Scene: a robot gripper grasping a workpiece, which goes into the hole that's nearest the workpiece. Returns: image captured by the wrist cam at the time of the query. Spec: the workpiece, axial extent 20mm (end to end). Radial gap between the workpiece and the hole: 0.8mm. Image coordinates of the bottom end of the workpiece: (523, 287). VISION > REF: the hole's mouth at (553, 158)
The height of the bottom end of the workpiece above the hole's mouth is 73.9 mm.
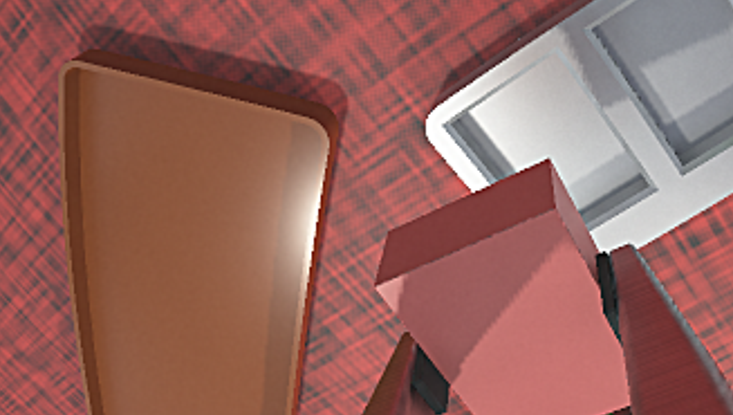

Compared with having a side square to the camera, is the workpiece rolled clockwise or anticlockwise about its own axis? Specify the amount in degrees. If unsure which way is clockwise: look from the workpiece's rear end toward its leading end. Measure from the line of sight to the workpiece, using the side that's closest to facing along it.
25 degrees anticlockwise
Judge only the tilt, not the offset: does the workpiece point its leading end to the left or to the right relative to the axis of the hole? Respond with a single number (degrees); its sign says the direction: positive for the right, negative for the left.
-2
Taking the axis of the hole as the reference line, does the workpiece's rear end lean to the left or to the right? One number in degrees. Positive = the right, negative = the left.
2
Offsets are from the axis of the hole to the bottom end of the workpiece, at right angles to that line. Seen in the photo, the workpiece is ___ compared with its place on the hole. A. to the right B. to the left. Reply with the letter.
B
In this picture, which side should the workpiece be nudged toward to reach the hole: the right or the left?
It should be nudged toward the right.
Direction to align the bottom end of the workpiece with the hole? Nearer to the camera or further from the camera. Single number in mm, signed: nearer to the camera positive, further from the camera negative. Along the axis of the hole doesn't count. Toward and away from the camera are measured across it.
-2.4
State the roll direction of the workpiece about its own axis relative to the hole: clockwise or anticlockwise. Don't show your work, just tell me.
Clockwise
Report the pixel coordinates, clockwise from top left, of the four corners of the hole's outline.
(449, 126), (555, 54), (650, 188), (550, 249)
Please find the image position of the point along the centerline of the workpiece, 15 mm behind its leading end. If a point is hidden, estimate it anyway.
(524, 329)
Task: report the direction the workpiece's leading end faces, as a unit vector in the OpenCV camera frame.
[-0.01, -0.51, 0.86]
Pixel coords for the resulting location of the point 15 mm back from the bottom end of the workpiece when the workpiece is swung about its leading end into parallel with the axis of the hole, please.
(522, 328)
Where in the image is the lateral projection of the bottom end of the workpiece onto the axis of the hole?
(562, 295)
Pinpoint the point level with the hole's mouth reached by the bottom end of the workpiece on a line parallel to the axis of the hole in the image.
(525, 152)
